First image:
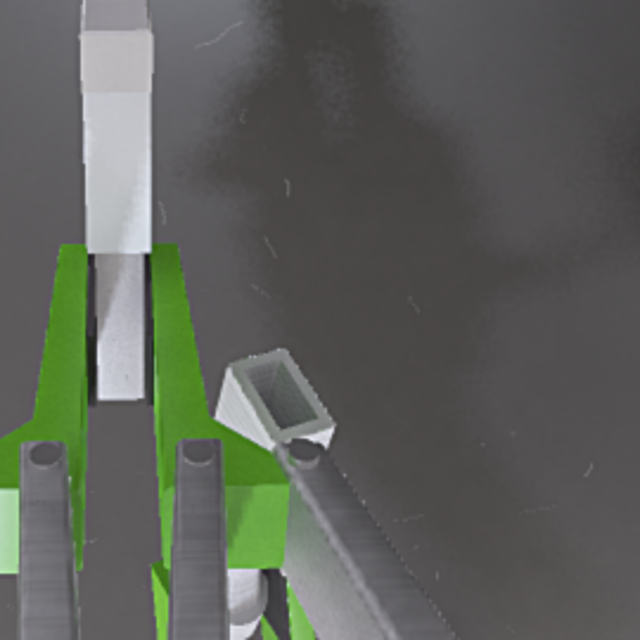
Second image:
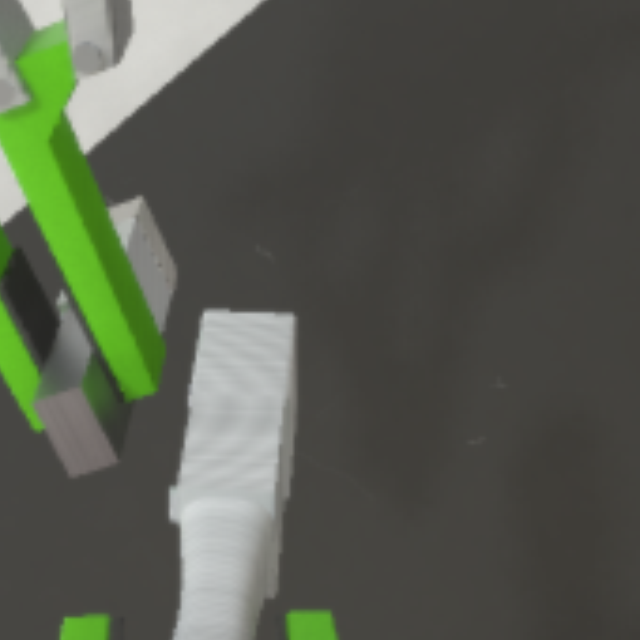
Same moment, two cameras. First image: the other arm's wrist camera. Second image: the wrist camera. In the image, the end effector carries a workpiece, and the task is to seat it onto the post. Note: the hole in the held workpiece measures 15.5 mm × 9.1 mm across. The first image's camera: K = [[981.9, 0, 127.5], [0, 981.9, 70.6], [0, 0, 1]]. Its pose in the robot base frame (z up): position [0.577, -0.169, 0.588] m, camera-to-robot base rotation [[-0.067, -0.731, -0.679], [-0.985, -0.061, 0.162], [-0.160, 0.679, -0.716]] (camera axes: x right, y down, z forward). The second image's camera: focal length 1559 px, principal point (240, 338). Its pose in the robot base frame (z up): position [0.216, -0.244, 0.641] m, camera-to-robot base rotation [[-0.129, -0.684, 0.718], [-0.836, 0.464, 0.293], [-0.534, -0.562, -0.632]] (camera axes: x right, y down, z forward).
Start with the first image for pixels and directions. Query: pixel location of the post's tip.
(120, 373)

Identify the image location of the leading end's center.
(280, 393)

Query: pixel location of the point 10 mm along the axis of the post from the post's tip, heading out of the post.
(121, 411)

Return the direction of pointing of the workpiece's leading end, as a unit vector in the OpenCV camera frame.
[0.10, -0.82, -0.56]

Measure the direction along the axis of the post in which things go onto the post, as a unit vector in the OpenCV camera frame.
[-0.01, -0.92, -0.39]

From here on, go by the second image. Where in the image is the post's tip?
(75, 433)

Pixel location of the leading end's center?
(251, 363)

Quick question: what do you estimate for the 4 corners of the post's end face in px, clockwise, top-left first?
(31, 403), (80, 386), (119, 462), (70, 478)

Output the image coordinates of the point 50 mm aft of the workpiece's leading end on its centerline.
(219, 606)

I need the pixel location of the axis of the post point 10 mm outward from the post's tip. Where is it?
(65, 464)

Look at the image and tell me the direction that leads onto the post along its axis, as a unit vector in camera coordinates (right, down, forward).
[0.06, -0.45, 0.89]

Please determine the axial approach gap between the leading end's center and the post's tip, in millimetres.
3.1 mm

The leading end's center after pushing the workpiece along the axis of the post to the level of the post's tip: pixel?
(252, 354)

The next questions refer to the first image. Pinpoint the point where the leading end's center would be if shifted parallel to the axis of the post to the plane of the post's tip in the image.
(281, 381)

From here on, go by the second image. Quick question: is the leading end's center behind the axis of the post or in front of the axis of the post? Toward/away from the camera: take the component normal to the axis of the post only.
in front

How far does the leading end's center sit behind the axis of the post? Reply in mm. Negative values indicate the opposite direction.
-21.4

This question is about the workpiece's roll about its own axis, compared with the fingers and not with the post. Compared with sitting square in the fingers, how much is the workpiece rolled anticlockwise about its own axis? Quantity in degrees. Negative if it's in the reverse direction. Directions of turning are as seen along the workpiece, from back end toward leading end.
+2

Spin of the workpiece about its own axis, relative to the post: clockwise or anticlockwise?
clockwise

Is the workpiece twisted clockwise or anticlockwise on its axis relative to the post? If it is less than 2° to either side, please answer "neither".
clockwise

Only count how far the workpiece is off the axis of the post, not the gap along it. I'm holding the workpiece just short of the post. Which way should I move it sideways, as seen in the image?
Left.

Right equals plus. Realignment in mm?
-25.1 mm

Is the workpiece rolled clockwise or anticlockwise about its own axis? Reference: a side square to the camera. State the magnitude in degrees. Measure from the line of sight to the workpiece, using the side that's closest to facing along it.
anticlockwise, 6°

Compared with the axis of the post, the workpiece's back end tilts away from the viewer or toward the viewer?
away

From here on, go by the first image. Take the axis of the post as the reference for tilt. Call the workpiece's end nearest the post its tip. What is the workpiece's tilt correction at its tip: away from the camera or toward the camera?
The tip needs 11° away from the camera.
